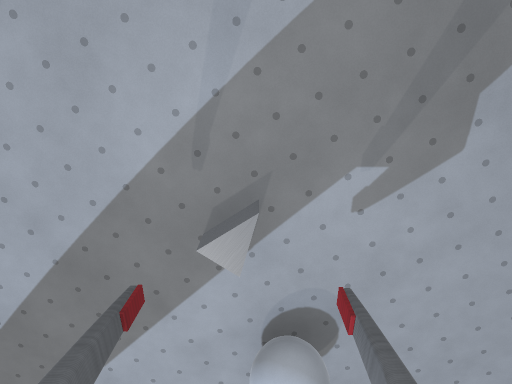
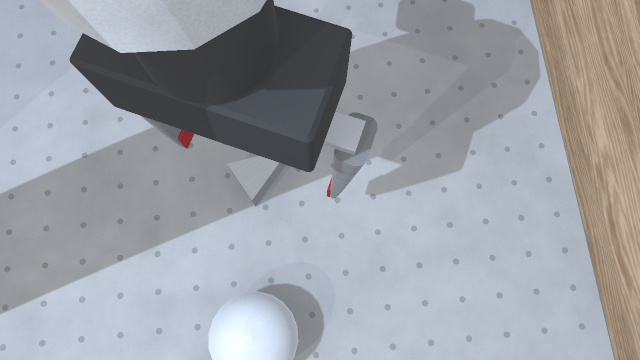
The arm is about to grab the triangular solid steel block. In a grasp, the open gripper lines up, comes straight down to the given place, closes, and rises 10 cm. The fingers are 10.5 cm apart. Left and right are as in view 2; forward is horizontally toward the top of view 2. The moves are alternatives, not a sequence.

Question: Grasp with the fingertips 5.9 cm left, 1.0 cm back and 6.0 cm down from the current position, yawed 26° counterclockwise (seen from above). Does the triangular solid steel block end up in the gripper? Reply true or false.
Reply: false

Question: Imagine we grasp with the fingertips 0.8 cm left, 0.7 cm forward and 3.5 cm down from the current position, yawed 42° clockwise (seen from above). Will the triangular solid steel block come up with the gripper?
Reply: No.

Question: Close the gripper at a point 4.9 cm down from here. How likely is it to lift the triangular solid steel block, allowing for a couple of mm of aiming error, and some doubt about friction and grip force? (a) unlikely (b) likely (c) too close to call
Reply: b

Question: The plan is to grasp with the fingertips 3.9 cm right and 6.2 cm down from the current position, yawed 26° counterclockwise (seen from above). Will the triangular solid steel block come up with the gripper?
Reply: No

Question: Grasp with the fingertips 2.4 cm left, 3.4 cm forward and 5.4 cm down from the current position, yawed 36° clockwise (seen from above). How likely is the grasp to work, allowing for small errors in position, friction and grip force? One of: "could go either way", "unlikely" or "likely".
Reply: likely
